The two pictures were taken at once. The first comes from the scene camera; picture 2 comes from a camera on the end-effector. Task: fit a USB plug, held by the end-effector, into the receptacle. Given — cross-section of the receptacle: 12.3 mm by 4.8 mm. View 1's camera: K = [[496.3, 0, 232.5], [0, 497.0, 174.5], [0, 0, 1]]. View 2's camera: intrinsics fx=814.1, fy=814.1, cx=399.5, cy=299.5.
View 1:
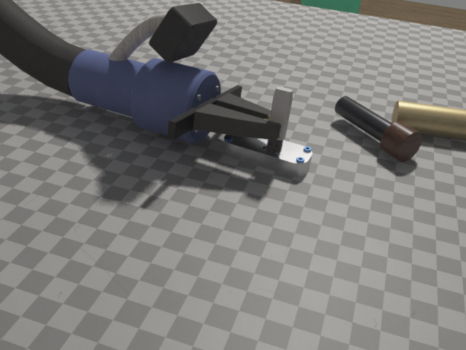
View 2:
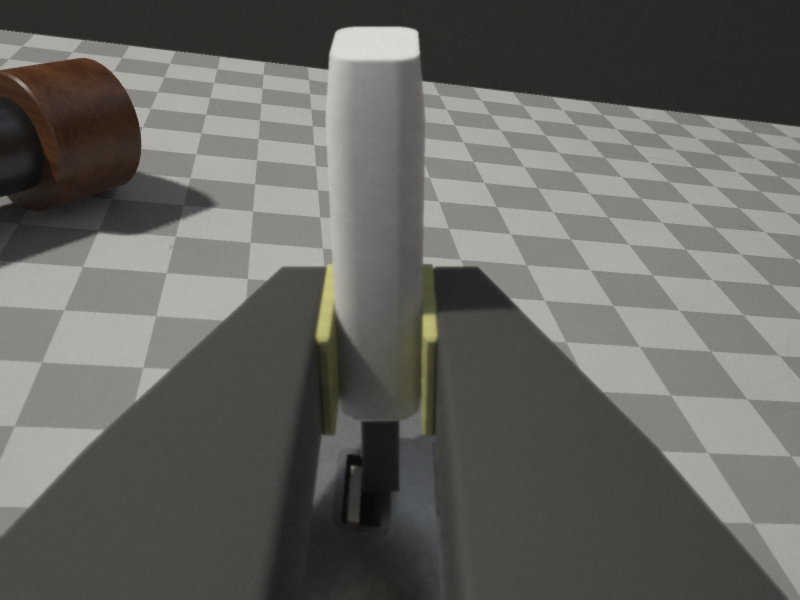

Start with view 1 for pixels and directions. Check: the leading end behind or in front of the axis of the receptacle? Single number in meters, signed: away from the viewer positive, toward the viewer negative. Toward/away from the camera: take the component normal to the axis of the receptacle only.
-0.0033

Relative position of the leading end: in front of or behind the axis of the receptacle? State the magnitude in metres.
0.0033 m in front
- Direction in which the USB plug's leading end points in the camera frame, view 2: [0.00, 0.85, 0.52]
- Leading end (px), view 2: x=382, y=459
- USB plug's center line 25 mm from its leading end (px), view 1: x=278, y=122
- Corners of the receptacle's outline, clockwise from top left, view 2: x=346, y=453, x=382, y=458, x=381, y=528, x=340, y=523
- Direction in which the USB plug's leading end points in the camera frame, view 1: [-0.12, 0.89, 0.44]
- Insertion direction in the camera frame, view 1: [-0.07, 0.82, 0.57]
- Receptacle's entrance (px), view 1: x=269, y=149

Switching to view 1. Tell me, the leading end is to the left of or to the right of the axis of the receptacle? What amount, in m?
0.0034 m right

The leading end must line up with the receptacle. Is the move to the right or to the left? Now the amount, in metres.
0.0034 m left

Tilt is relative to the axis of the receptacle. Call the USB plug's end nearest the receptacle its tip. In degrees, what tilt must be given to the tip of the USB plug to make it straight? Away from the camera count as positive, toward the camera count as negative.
+9°

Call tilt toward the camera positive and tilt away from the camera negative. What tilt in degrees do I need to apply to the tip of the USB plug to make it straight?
-9°
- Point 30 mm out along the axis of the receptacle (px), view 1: x=273, y=117
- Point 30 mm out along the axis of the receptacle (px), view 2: x=399, y=282
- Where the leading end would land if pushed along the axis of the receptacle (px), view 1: x=273, y=152
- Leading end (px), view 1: x=273, y=150
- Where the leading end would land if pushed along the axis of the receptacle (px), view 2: x=380, y=467
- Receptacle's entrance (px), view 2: x=363, y=489
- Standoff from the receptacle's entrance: 0.0015 m
